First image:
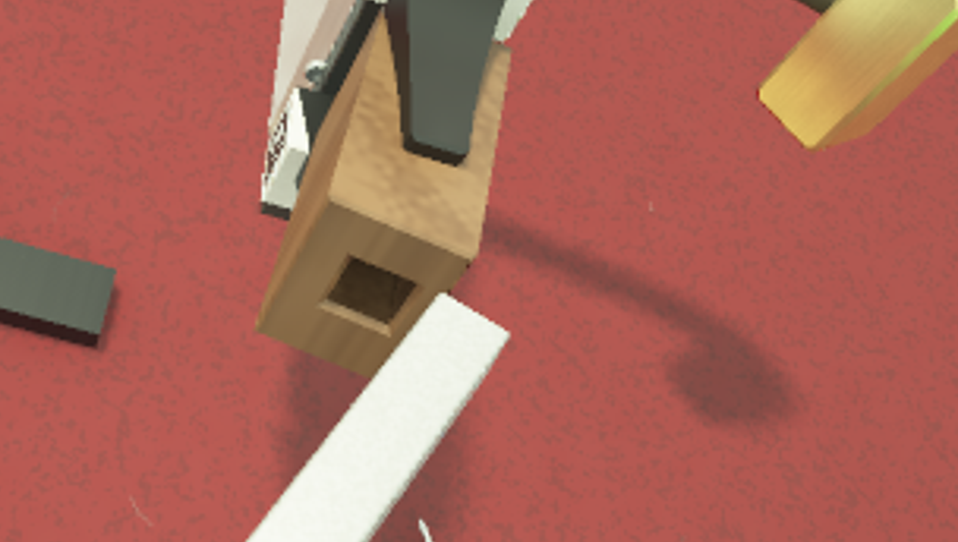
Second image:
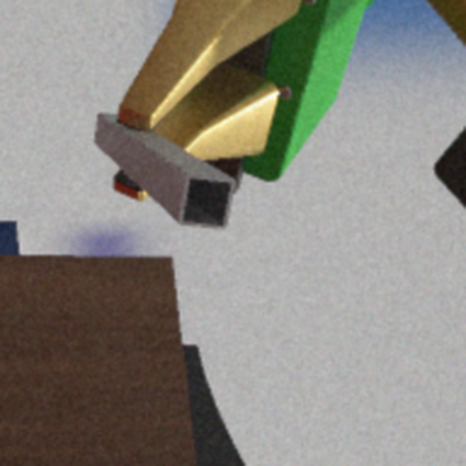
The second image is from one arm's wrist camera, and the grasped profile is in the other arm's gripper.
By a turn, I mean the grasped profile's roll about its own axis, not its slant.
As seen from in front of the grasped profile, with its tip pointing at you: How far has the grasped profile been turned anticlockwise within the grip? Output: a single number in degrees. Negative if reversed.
-11

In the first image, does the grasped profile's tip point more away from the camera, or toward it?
away
